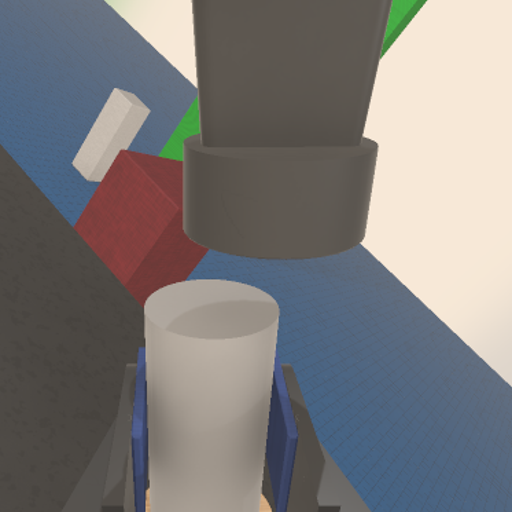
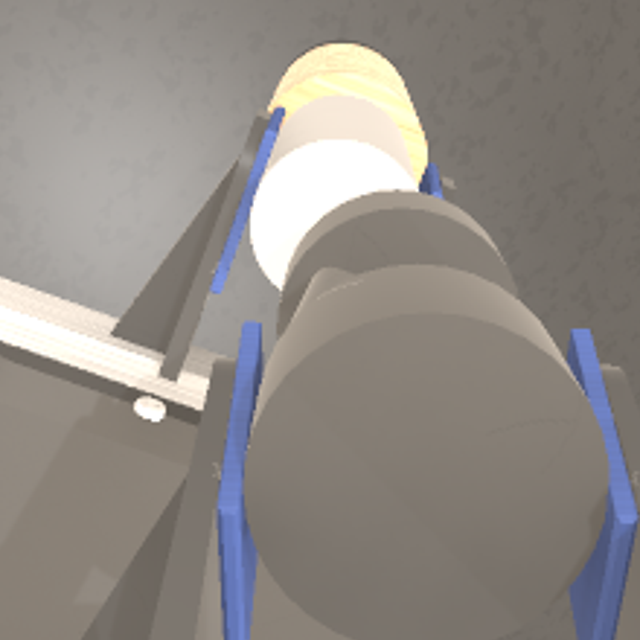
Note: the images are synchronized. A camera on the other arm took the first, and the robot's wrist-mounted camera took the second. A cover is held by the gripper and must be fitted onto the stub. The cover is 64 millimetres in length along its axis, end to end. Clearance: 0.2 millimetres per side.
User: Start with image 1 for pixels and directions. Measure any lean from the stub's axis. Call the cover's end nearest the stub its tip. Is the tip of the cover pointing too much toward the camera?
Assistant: Yes

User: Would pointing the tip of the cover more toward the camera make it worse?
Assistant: Yes

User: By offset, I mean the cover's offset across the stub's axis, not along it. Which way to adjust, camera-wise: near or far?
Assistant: Far.

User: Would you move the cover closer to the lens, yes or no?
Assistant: No

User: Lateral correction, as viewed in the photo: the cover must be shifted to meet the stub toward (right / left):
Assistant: Left

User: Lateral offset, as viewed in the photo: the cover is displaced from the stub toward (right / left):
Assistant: Right

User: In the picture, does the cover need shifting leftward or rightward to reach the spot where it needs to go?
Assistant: It needs shifting leftward.
